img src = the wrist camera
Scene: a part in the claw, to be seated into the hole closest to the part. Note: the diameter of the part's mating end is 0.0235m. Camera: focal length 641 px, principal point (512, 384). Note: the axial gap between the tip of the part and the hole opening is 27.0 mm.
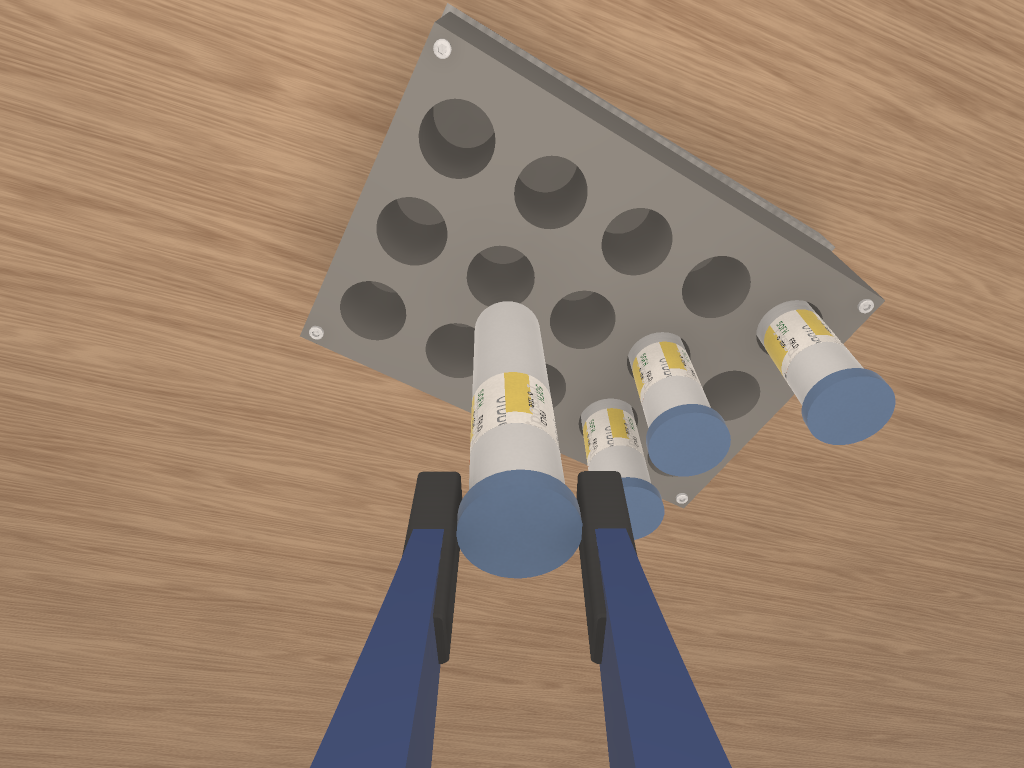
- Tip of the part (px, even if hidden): (507, 330)
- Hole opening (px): (500, 278)
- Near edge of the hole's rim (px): (501, 245)
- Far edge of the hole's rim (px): (499, 308)
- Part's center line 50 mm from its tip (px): (511, 404)
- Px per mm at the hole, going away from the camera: 2.4
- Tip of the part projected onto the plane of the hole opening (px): (508, 297)
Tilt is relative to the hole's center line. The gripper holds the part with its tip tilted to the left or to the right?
The tip is tilted to the left.
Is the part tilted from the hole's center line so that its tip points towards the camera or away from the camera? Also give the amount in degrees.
Away, 3 degrees
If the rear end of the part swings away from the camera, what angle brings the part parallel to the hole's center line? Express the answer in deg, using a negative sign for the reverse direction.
3
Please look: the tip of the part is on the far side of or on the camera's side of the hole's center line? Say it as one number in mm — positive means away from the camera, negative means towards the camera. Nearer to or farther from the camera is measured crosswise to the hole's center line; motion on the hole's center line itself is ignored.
8.3
